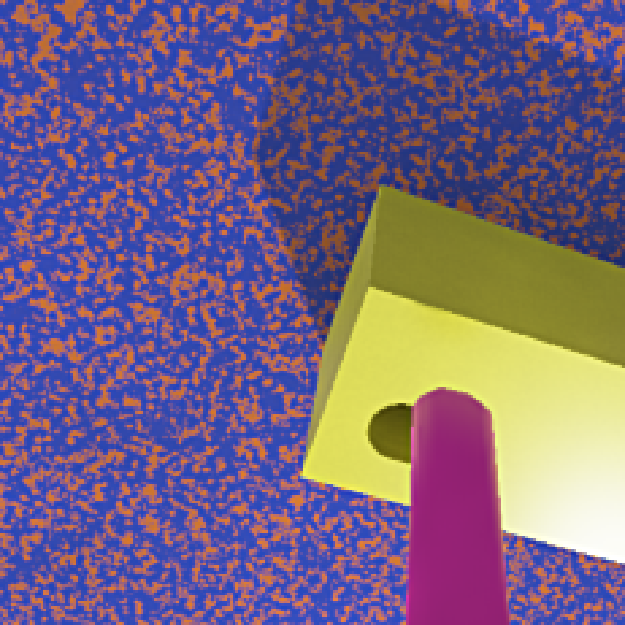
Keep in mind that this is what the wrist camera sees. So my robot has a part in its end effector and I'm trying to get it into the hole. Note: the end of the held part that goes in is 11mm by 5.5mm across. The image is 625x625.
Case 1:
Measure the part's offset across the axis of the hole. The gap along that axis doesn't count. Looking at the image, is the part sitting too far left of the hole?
No
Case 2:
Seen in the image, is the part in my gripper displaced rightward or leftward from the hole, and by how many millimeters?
Rightward, 4.8 mm
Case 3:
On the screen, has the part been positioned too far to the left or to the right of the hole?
It has been positioned too far to the right.
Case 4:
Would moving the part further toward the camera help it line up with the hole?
No
